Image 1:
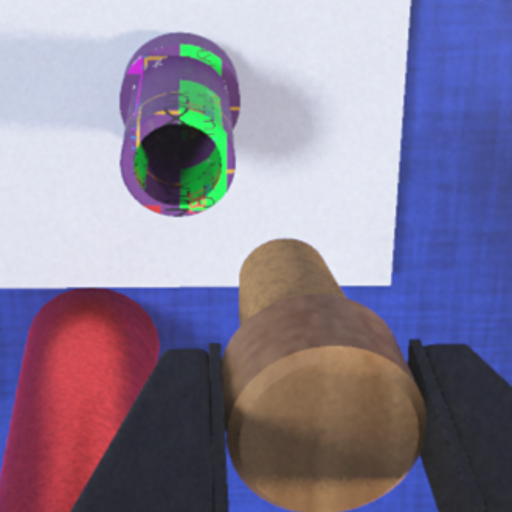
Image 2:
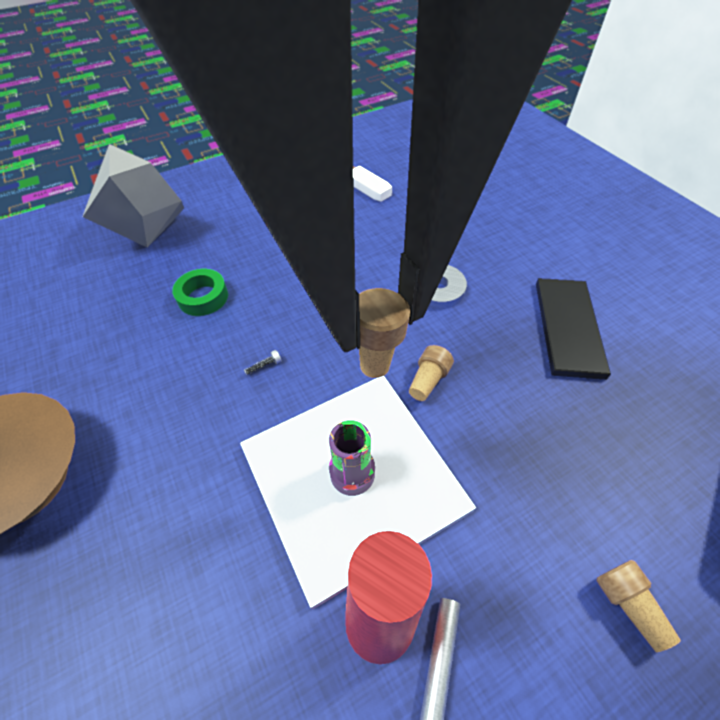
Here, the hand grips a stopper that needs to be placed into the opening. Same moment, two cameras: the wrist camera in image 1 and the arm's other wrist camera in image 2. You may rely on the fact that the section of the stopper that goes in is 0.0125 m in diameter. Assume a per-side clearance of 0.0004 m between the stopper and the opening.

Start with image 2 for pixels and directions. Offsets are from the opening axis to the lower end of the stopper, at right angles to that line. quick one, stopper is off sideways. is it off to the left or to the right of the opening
to the right
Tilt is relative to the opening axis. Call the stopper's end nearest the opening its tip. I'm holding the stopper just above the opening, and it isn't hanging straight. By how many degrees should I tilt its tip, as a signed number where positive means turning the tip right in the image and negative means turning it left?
3°
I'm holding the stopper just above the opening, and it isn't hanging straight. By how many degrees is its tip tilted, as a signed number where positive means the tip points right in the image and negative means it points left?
-3°
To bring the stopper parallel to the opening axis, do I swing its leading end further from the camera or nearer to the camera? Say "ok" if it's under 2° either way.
ok
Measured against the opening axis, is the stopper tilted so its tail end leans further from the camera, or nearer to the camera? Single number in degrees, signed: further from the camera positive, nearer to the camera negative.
+1
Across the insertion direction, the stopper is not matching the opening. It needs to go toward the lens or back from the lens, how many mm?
Toward the lens, 7.7 mm.
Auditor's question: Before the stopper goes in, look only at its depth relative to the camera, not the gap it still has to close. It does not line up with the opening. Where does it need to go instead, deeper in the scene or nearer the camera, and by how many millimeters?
Nearer the camera, 7.7 mm
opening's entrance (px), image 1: (177, 165)
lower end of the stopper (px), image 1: (283, 278)
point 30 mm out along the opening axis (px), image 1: (174, 255)
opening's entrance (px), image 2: (349, 438)
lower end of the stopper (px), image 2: (374, 366)
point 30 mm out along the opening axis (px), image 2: (347, 401)
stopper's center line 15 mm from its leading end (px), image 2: (377, 338)
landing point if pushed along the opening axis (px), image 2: (373, 421)
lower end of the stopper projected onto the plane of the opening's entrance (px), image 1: (260, 150)
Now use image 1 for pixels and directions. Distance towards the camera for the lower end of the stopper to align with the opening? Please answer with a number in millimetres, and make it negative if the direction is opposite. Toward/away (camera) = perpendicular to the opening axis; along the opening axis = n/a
-1.4
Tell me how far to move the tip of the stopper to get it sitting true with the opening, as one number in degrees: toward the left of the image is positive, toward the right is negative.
-3°
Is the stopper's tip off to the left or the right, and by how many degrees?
The left, 3°
